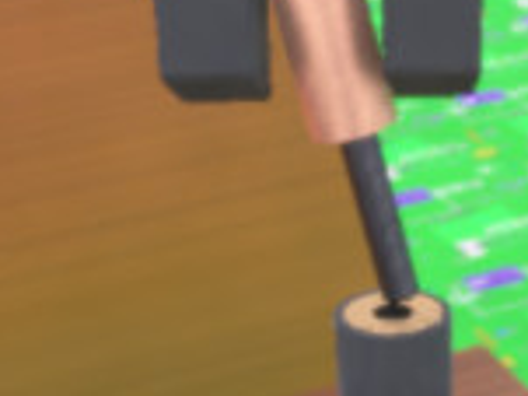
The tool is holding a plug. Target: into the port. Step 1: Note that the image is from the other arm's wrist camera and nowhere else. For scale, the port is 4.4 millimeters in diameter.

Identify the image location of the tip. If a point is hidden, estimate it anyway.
(402, 298)
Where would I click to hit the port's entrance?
(393, 312)
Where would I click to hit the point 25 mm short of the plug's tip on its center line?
(335, 54)
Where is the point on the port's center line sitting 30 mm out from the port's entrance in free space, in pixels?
(382, 14)
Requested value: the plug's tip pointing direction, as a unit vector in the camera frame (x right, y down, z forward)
[0.24, 0.85, 0.47]
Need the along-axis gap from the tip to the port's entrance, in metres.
0.0019 m
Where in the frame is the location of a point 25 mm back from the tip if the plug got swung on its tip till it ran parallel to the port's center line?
(394, 50)
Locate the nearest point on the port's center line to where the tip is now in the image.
(392, 295)
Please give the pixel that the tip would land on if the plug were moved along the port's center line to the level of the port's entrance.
(403, 315)
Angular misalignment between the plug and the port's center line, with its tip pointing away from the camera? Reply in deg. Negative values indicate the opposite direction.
-3
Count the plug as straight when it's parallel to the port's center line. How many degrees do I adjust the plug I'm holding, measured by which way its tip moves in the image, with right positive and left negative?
-13°
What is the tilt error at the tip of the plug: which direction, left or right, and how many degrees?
Right, 13°
